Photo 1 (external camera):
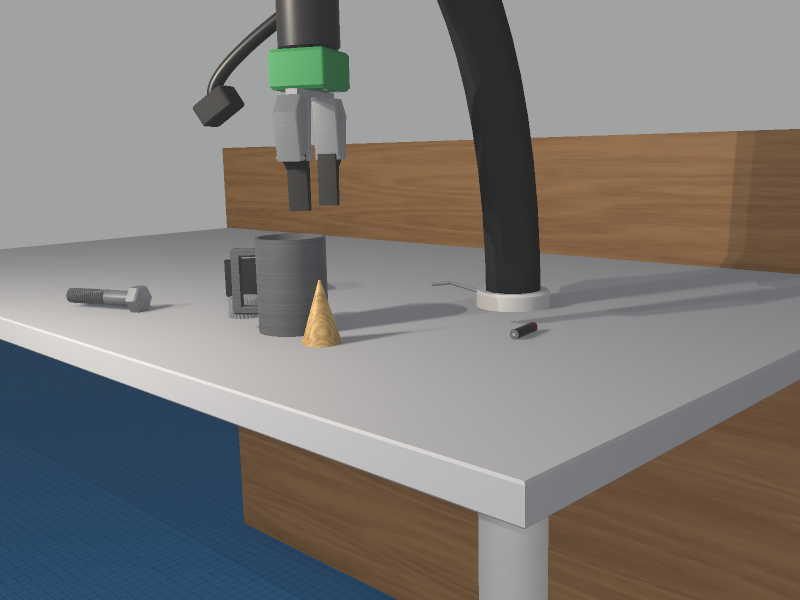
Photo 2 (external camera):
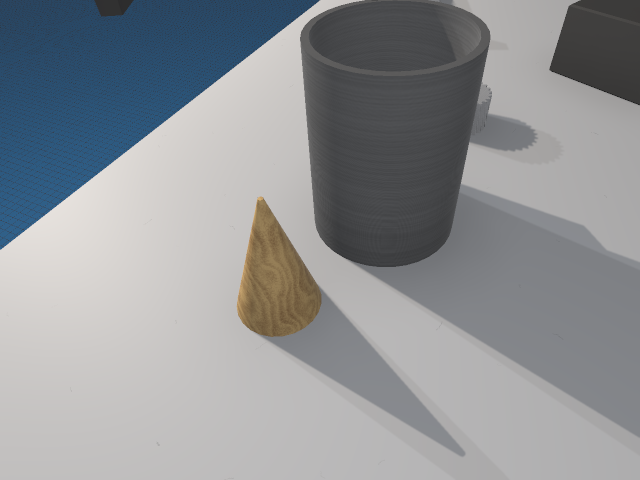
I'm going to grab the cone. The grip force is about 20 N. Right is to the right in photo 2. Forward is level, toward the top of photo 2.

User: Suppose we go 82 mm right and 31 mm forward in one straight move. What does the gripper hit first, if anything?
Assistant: Nothing
